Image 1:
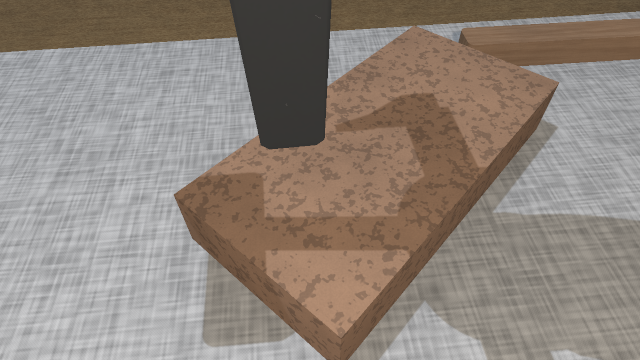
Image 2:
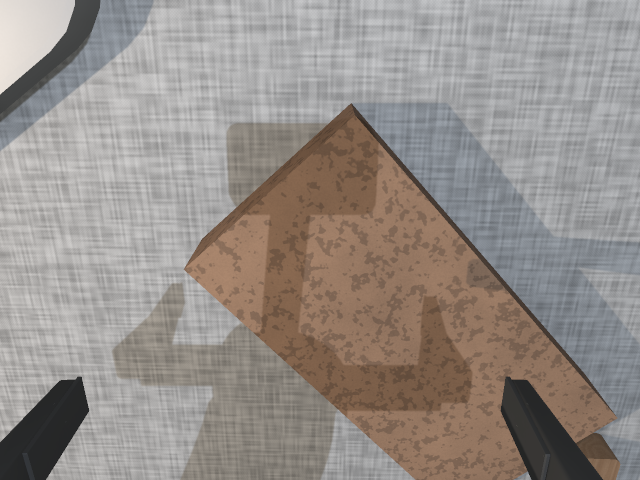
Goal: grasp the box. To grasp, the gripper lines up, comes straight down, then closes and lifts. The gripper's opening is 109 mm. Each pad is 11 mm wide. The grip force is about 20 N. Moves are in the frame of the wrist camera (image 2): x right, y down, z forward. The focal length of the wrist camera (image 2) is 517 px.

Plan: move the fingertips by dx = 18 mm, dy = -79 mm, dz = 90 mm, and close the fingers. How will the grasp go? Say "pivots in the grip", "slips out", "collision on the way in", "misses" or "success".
slips out

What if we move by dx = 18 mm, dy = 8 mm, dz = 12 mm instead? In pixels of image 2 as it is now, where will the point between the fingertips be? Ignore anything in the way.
(357, 411)

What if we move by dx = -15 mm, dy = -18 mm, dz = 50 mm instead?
(258, 301)
